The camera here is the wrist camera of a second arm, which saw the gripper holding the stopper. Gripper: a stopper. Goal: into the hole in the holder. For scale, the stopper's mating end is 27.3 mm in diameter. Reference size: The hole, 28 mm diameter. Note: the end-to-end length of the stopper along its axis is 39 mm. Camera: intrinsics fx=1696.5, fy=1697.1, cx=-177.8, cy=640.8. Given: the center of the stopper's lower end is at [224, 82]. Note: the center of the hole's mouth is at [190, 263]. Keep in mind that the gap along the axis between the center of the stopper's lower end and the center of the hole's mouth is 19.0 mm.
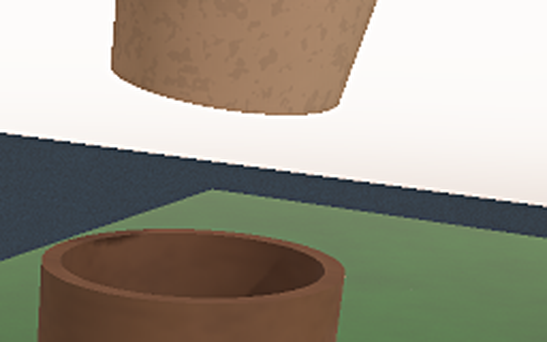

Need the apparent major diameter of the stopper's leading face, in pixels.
232 px
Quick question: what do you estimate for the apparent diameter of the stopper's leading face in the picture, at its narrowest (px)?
52 px
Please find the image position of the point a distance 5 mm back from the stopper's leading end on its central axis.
[235, 31]
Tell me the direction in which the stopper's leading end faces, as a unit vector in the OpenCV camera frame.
[-0.10, 0.84, 0.53]
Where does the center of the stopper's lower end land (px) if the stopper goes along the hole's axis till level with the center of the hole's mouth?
[206, 267]
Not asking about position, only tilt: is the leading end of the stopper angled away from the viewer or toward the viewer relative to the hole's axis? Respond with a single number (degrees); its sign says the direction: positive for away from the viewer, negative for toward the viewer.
4
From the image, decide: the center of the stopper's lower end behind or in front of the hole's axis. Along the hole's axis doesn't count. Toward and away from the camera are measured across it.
in front
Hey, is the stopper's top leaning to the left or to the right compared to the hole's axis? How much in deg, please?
right, 7 degrees
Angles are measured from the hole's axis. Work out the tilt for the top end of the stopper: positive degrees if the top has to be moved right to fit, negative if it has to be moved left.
-7°
